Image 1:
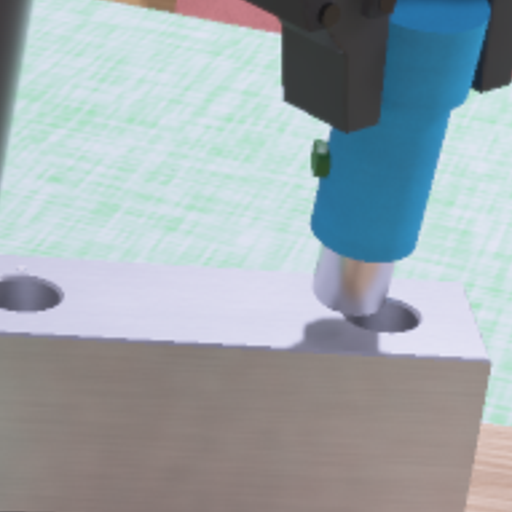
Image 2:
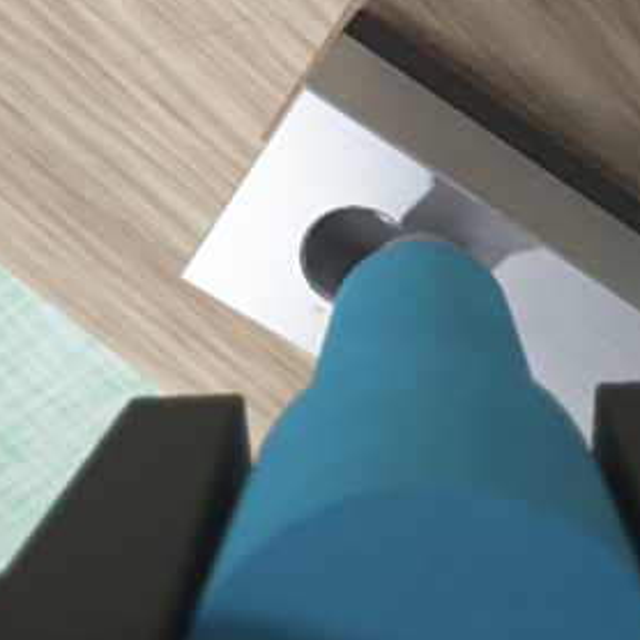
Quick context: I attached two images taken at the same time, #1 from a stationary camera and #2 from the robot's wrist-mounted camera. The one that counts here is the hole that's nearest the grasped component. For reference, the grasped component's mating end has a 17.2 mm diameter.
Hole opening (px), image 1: (381, 314)
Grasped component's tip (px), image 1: (348, 294)
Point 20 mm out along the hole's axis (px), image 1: (393, 234)
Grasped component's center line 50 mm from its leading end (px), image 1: (395, 99)
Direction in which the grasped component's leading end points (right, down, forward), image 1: [-0.17, 0.74, 0.65]
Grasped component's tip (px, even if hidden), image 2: (420, 284)
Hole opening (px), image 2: (356, 259)
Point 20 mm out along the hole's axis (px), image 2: (339, 324)
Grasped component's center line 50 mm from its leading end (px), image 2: (423, 474)
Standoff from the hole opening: 7.1 mm
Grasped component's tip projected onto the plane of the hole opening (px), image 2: (421, 263)
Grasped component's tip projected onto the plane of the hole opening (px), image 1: (344, 322)
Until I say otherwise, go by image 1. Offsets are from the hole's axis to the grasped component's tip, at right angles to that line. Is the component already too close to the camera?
Yes
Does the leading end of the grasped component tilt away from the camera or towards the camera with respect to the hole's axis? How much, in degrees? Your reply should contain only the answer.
Away, 8°
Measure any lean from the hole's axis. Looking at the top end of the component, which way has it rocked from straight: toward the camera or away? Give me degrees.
Toward the camera, 8°
